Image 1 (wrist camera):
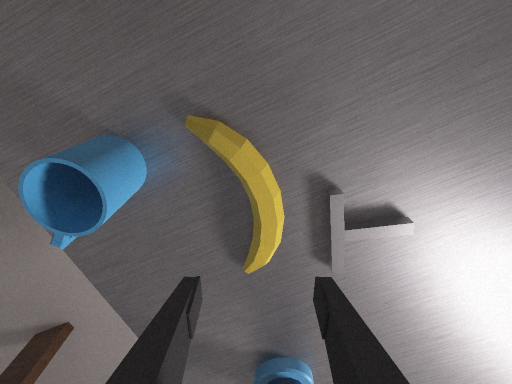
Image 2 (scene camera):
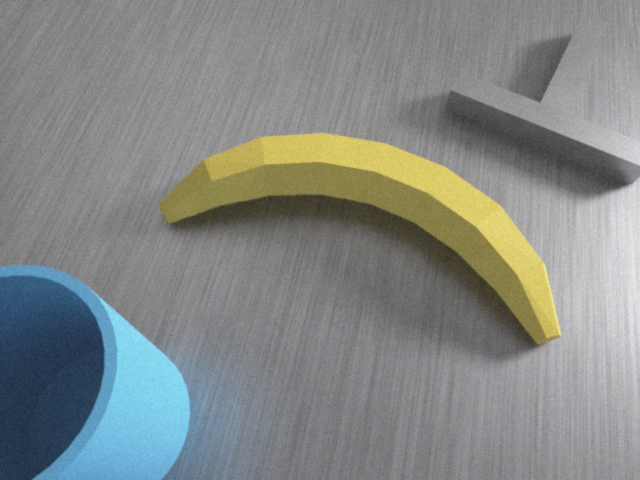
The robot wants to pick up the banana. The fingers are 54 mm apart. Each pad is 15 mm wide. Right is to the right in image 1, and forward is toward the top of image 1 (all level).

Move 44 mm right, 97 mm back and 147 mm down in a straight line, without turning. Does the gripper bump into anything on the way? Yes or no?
No
